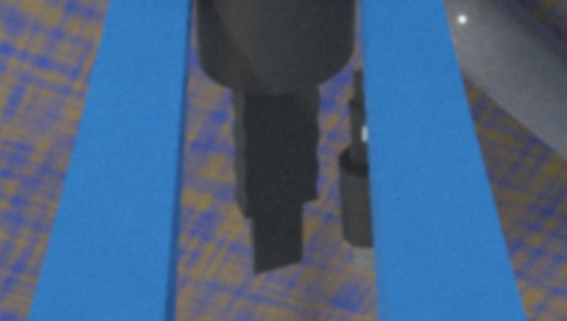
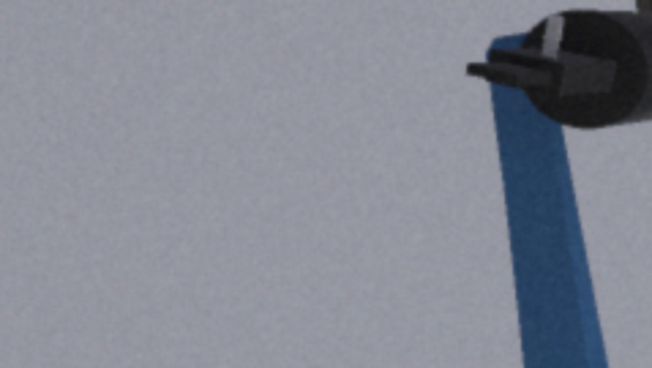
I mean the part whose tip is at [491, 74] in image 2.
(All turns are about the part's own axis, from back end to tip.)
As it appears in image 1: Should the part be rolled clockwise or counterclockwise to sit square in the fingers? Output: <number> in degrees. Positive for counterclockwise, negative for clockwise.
-20
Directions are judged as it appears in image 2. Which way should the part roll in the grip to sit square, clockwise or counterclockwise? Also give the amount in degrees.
counterclockwise, 20°
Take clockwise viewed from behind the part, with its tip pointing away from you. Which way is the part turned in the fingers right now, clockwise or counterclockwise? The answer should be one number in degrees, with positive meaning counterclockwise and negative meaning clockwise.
20
